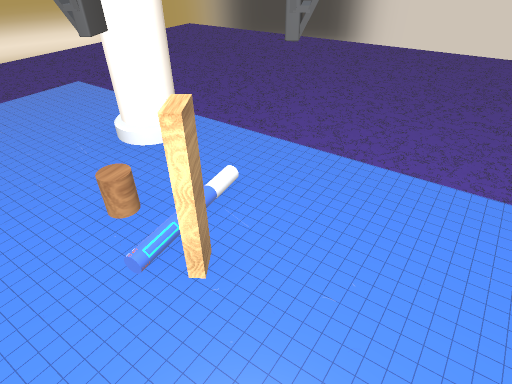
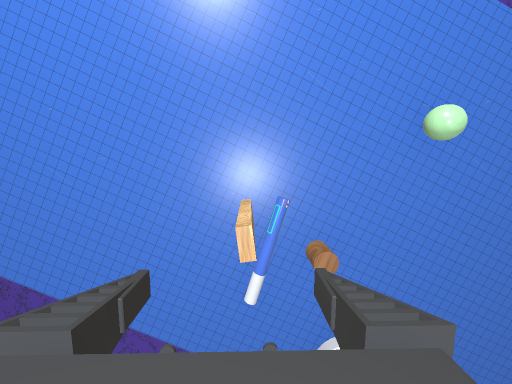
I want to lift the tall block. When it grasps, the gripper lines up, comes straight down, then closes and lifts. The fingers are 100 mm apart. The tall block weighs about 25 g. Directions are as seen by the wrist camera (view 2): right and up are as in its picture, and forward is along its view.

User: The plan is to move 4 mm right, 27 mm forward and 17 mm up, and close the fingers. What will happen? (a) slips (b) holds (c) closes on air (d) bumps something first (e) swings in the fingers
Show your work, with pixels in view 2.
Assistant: Open fingertips: [172, 245] and [310, 244]
Their height above the table: 127 mm
Way in: clear.
Between the pads: nothing. They close 3 mm short of it.
Answer: c
